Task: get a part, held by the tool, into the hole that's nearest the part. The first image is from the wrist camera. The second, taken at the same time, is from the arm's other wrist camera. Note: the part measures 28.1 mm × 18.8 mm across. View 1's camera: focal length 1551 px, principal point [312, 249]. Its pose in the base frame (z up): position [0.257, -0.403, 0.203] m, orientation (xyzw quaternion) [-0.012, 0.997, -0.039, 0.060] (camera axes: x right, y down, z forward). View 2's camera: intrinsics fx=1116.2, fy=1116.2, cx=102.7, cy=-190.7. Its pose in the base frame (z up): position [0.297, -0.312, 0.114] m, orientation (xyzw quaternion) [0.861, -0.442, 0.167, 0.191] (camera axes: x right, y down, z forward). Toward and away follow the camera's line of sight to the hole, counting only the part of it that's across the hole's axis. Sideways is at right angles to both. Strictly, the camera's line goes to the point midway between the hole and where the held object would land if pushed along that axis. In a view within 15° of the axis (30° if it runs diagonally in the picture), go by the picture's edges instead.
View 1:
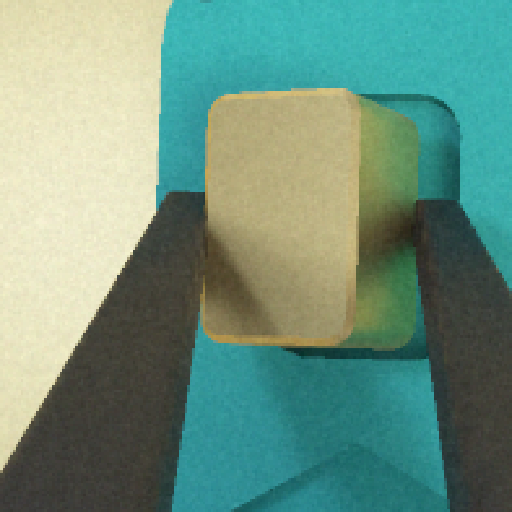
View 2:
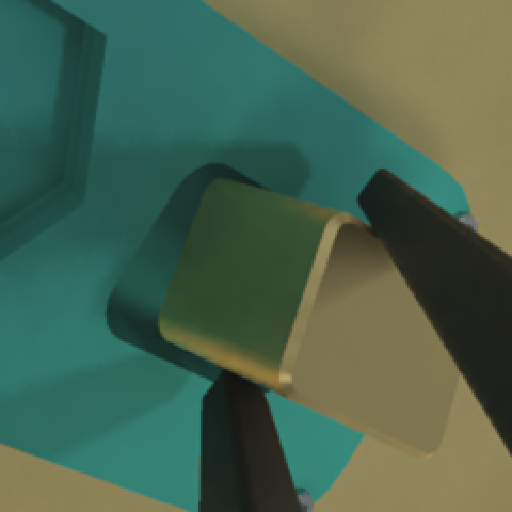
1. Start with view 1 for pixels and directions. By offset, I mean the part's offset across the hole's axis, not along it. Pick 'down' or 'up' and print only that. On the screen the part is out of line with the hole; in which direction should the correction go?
up

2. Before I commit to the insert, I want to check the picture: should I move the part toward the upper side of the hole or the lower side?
Move it toward the upper side in the picture.

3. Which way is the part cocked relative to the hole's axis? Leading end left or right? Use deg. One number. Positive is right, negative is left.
17

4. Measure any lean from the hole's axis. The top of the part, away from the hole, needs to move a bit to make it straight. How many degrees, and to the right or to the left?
17° to the right

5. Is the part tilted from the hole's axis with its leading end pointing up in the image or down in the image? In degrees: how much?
0°
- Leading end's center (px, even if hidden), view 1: [347, 232]
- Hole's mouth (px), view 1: [362, 225]
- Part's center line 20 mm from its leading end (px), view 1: [276, 216]
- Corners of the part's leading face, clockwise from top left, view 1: [286, 127], [415, 122], [410, 342], [280, 340]
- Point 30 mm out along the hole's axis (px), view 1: [338, 198]
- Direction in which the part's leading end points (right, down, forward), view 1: [0.41, 0.08, 0.91]
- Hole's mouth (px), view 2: [236, 284]
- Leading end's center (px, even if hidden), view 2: [255, 289]
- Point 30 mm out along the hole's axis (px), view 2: [403, 449]
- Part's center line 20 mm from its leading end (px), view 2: [389, 340]
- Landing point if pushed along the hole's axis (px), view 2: [236, 270]
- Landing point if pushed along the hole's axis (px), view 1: [350, 235]

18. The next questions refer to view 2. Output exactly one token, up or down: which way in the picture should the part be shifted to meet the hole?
down

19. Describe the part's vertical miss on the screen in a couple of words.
Too far up

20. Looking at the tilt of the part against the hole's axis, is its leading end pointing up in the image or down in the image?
Down

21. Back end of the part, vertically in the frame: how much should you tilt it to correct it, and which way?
17°, down
